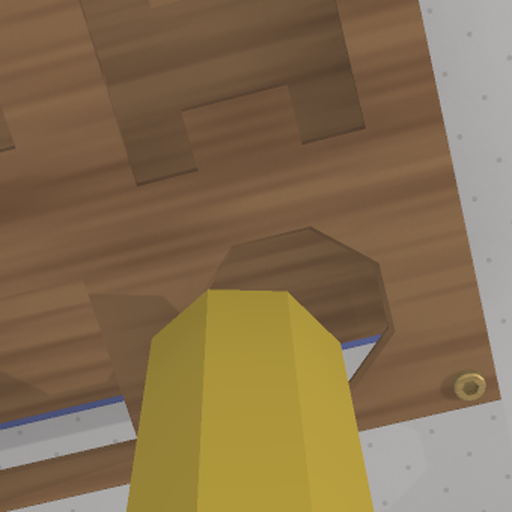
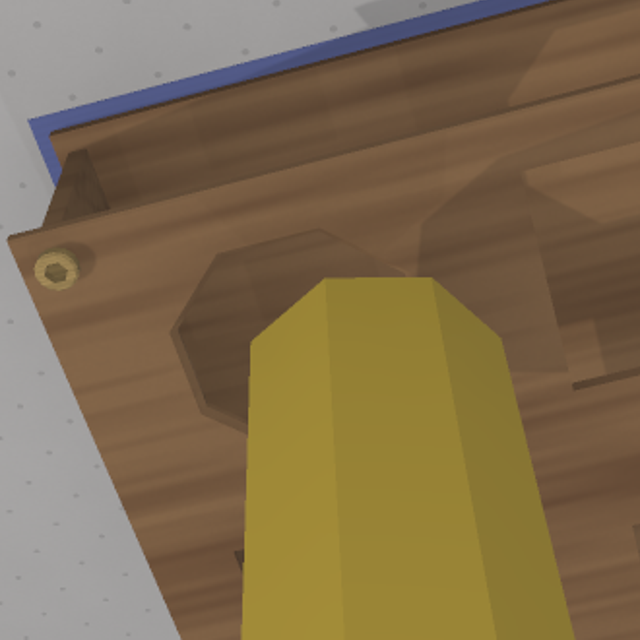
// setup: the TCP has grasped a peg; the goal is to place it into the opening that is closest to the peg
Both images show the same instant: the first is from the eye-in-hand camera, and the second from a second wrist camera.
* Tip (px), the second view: (375, 382)
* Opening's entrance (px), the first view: (294, 319)
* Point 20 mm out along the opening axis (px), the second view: (302, 430)
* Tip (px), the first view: (244, 375)
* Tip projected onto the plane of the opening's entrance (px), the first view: (242, 335)
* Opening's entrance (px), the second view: (303, 345)
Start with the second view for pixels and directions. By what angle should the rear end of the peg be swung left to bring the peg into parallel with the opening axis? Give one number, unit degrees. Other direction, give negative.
+1
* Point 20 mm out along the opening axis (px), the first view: (303, 376)
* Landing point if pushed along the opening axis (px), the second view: (371, 324)
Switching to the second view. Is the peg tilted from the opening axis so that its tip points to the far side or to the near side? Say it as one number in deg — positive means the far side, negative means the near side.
-2
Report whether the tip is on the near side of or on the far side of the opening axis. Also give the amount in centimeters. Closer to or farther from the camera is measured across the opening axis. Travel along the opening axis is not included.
Near side, 0.3 cm
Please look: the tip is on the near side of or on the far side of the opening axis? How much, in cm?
Near side, 0.3 cm
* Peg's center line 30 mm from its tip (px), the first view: (247, 476)
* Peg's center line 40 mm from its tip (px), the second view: (397, 605)
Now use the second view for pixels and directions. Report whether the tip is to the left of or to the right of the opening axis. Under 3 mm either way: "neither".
Right
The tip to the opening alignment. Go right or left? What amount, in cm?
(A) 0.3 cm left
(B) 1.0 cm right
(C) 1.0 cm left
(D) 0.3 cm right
C
